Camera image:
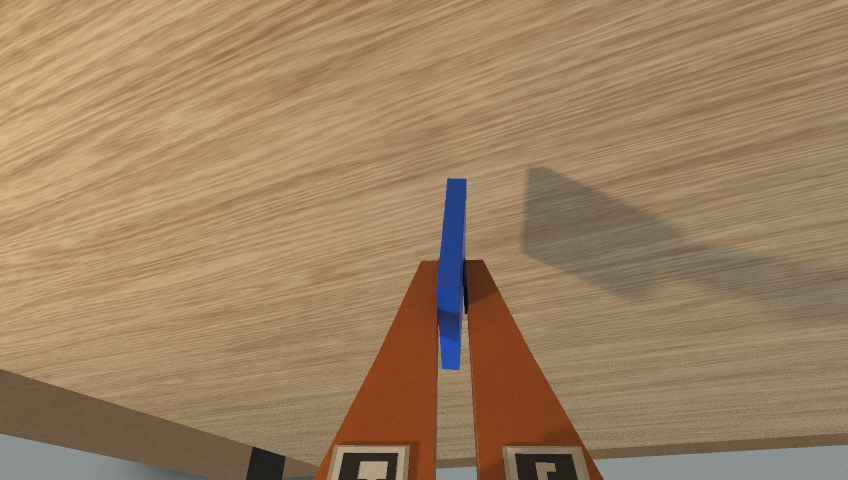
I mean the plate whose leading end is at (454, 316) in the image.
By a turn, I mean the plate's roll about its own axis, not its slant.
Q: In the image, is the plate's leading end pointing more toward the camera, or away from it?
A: away

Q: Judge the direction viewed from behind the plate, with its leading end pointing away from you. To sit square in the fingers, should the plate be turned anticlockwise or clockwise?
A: anticlockwise

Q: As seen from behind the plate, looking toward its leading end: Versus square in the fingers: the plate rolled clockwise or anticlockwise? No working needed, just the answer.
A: clockwise

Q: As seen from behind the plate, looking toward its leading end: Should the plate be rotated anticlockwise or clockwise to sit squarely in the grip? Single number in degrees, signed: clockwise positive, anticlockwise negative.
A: -5

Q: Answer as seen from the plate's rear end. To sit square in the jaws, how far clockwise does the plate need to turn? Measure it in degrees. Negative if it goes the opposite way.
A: -5
